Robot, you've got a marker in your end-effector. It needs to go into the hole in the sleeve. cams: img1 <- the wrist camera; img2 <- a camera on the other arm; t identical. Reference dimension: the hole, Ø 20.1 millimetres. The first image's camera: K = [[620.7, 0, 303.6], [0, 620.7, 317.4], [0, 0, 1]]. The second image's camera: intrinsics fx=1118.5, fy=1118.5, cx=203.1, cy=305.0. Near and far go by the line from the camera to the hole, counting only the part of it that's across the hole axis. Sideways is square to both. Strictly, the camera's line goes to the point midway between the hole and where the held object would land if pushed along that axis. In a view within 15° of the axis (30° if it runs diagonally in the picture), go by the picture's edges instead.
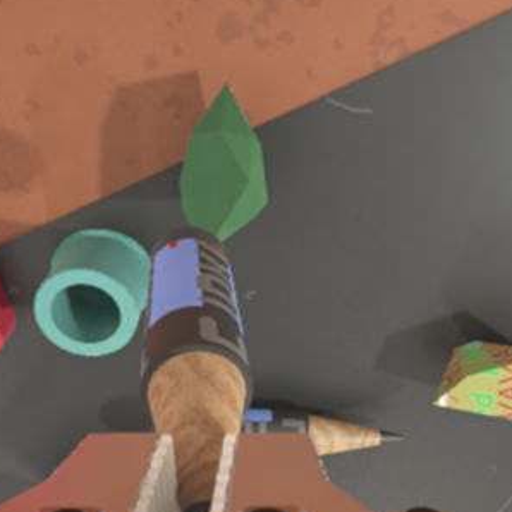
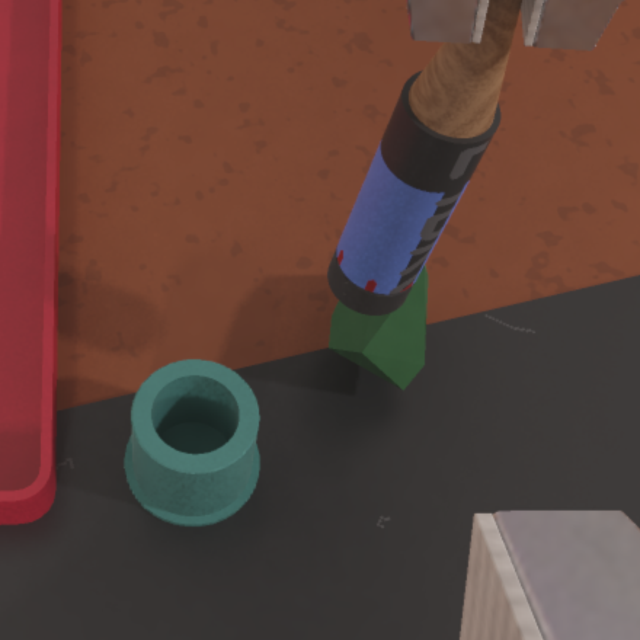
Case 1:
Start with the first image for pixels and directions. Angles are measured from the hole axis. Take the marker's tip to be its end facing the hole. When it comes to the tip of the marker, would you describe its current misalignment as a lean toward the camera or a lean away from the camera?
Away
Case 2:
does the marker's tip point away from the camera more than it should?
yes
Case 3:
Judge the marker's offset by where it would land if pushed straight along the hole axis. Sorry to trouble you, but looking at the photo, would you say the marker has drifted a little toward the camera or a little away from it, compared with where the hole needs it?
toward
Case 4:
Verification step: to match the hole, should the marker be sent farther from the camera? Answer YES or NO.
YES
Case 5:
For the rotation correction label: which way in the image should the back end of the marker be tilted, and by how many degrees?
Left, 5°
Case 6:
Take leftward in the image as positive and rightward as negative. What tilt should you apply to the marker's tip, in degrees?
-5°
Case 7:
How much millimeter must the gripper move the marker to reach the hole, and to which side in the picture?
20.2 mm to the left
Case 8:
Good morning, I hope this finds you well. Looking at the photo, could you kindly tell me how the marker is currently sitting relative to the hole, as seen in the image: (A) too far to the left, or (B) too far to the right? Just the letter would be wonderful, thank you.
B
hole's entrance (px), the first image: (86, 314)
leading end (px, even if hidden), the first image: (189, 260)
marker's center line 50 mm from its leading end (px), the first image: (195, 371)
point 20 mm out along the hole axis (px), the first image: (68, 351)
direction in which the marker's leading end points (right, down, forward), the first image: [-0.18, -0.46, 0.87]
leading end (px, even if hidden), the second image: (366, 283)
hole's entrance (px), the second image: (195, 414)
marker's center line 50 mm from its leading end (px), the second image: (439, 129)
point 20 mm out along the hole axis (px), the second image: (198, 370)
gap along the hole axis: 22.3 mm
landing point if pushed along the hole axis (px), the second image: (351, 335)
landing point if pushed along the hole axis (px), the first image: (196, 227)
